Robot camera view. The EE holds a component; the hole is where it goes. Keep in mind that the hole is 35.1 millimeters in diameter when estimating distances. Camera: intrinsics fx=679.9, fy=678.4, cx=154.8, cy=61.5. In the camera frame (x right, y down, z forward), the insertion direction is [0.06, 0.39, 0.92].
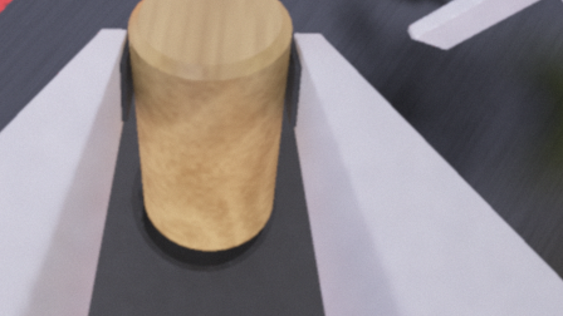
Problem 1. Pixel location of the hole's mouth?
(203, 197)
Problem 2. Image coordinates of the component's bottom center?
(208, 199)
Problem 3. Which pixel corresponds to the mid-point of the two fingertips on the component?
(209, 59)
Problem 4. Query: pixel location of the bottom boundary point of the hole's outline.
(205, 265)
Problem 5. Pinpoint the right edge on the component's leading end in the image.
(263, 198)
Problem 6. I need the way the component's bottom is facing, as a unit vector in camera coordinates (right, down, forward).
[0.05, 0.74, 0.67]
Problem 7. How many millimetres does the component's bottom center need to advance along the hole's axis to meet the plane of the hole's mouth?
Can't tell exactly when looking along the axis: probably 2 to 22 mm. A side view would help.
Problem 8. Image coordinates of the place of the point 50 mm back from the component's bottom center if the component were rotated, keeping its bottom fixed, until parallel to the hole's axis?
(211, 142)
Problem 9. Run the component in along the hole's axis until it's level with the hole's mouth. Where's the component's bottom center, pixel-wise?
(207, 206)
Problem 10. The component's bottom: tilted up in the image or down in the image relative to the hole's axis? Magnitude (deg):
down, 24.6 degrees
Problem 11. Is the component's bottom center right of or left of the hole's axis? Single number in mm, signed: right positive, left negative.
1.1
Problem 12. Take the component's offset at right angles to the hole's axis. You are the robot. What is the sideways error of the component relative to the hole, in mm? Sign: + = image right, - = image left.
+1.1 mm
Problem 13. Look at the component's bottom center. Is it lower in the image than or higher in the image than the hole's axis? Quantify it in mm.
lower, 2.5 mm
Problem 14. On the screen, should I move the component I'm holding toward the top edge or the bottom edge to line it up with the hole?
top
